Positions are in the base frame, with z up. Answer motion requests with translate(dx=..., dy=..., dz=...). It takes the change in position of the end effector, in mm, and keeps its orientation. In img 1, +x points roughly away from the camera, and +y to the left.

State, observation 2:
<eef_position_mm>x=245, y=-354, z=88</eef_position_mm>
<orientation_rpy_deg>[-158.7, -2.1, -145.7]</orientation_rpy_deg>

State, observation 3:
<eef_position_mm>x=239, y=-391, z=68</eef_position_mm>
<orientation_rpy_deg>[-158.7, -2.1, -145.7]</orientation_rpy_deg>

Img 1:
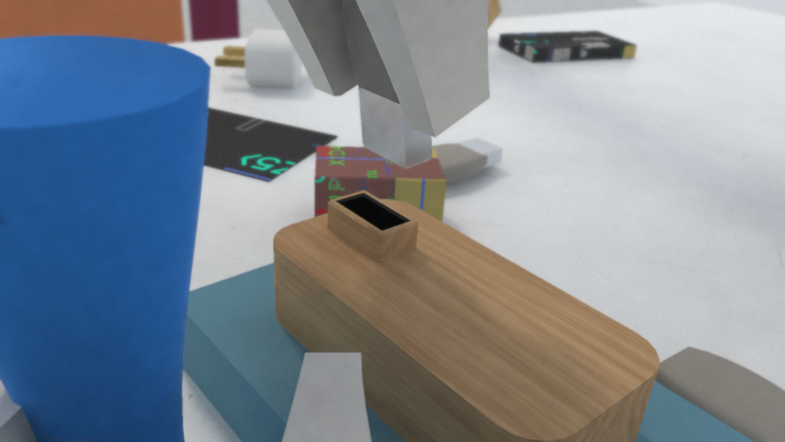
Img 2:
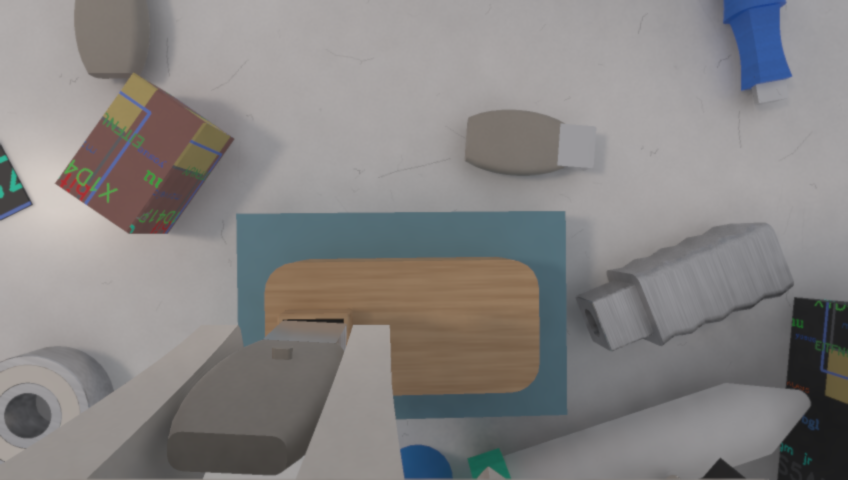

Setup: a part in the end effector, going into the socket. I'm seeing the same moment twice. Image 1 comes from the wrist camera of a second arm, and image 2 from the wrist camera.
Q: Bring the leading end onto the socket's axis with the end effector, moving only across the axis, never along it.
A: translate(dx=1, dy=4, dz=0)
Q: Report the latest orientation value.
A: [-158.7, -2.1, -145.7]
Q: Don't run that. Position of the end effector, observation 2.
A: x=245, y=-354, z=88
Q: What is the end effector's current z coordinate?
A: 68
